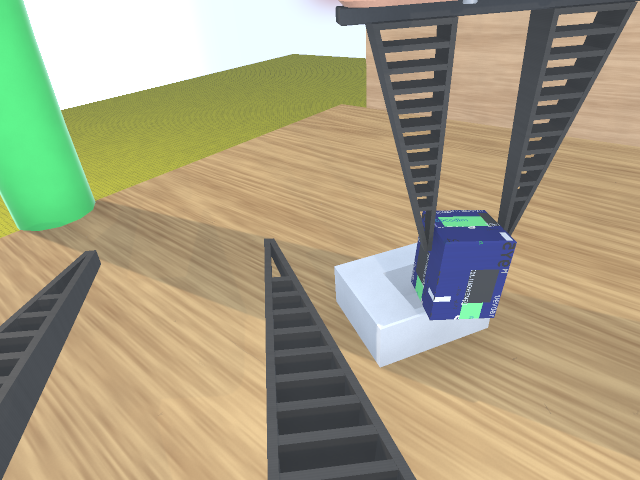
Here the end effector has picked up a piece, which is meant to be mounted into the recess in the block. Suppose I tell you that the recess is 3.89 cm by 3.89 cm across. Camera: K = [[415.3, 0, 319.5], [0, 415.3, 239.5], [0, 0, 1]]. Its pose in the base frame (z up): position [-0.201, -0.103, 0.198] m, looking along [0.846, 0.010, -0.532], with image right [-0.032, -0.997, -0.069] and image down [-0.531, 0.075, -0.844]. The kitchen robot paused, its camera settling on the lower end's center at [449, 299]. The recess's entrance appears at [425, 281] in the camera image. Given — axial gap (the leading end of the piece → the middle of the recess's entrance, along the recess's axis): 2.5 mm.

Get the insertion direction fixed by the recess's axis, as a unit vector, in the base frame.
[0.00, 0.00, -1.00]
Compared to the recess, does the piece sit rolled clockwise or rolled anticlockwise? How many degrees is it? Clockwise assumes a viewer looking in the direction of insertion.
Clockwise, 16.0°
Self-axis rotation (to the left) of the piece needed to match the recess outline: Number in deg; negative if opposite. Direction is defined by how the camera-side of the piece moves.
-16.0
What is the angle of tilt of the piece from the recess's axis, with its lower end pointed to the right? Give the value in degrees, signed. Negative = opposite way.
-4.5
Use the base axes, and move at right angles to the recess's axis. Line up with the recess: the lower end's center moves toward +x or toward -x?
+x
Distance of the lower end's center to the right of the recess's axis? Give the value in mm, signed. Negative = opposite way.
+15.4
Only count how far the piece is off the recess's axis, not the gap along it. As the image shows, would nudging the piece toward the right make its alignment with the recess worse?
Yes
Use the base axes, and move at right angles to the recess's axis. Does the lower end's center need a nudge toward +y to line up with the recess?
Yes
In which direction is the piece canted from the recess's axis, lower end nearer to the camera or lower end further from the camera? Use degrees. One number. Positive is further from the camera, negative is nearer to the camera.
-4.1
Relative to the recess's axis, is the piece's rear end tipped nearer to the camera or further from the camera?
Further
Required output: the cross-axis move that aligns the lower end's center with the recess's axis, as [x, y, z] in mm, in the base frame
[21.3, 9.1, 0.0]
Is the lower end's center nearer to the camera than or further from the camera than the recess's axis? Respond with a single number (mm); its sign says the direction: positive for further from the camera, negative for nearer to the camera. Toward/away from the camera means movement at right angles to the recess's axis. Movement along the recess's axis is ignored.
-17.3
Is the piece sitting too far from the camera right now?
No
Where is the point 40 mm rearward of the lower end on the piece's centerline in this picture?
[463, 239]
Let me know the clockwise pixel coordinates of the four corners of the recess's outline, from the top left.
[382, 273], [433, 257], [470, 290], [415, 309]
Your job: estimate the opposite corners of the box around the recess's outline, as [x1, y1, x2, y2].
[382, 257, 470, 309]
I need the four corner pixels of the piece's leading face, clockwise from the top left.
[412, 282], [466, 281], [491, 317], [430, 320]
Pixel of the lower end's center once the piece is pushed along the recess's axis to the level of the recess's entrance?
[449, 302]
